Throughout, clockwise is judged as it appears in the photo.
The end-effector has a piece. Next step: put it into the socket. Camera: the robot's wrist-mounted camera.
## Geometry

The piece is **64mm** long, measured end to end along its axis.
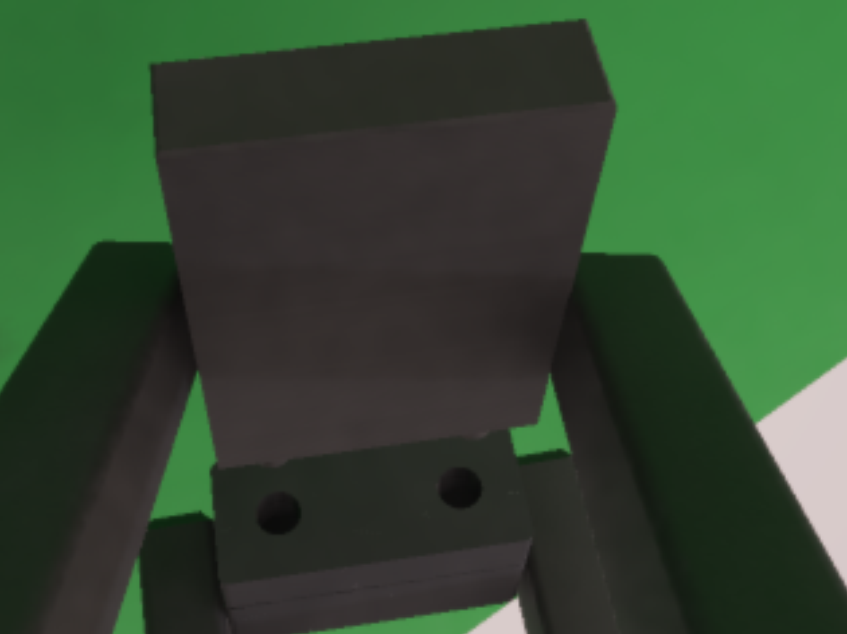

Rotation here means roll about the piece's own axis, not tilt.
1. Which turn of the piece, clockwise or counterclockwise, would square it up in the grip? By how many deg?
clockwise, 10.0°
